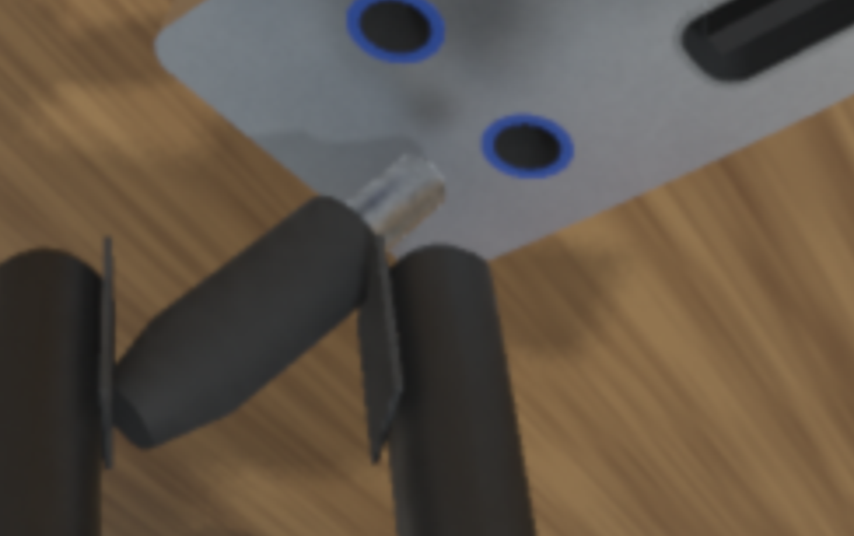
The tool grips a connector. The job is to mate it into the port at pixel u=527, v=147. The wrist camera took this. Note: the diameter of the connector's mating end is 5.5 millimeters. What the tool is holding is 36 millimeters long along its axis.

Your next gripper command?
Swing the connector's tail end 30° to the right and 4° further from the camera, pivoting on its tip. Move the connector 8.3 mm to the right and 1.8 mm nearer to the camera. Then push it straight in.
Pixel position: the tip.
(427,176)
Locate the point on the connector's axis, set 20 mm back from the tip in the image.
(270,304)
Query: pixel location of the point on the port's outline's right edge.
(561,153)
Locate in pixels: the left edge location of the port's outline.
(493,141)
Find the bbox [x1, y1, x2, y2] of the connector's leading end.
[410, 158, 444, 195]
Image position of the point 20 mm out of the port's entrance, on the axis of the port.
(497,331)
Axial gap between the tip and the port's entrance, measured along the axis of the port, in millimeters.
3.9 mm
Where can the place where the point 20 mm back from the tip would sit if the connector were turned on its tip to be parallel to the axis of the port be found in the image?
(384,364)
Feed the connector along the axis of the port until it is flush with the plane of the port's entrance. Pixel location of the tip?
(434,144)
